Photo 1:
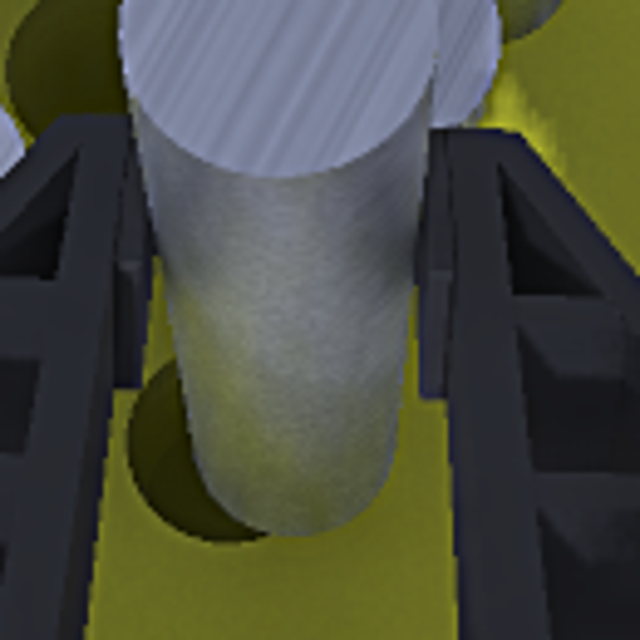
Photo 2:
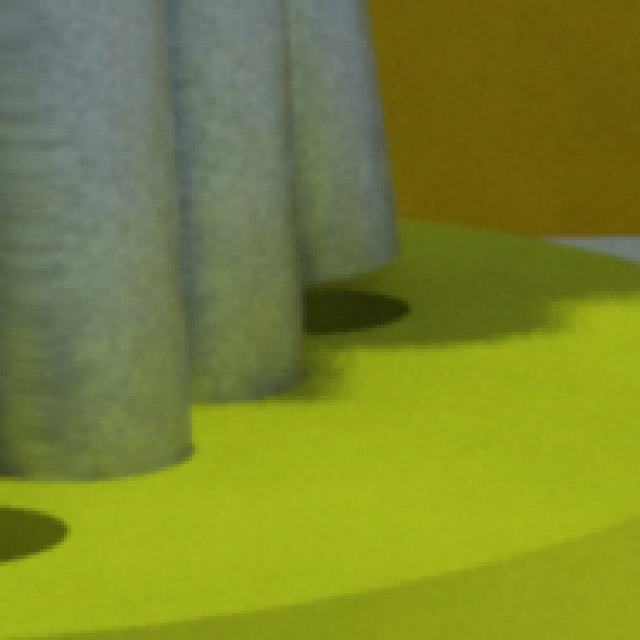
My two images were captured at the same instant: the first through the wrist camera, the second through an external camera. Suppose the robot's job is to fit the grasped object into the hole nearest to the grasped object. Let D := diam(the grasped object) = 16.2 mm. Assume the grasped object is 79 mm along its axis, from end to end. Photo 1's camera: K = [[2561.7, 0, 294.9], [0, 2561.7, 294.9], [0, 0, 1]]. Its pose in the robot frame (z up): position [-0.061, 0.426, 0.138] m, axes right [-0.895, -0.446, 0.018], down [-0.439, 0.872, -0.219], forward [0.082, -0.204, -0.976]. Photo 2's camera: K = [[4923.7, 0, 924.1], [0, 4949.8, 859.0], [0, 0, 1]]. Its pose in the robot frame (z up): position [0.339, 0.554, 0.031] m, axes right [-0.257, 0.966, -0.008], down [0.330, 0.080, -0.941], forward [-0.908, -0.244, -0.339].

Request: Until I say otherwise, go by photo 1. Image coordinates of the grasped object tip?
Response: (294, 437)

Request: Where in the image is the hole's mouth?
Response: (228, 441)

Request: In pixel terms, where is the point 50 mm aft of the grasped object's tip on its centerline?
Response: (286, 225)

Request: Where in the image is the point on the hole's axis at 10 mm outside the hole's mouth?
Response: (227, 420)

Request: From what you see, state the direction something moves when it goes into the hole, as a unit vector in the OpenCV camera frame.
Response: [-0.02, 0.22, 0.98]

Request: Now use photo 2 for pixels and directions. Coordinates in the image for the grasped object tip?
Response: (308, 259)

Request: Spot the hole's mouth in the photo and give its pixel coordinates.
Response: (312, 312)

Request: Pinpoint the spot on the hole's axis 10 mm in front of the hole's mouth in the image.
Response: (306, 196)

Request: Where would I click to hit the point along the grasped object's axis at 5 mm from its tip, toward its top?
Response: (299, 203)

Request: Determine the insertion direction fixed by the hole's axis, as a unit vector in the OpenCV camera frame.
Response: [0.01, 0.94, 0.34]

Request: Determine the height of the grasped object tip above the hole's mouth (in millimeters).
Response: 3.4 mm

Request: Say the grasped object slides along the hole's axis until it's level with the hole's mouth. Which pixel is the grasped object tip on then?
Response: (310, 298)

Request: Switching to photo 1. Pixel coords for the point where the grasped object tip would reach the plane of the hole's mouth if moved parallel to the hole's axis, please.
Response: (293, 444)

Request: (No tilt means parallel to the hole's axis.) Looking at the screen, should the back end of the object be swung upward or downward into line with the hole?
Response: downward

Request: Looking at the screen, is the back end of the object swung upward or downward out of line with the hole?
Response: upward

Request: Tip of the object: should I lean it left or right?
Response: Left.
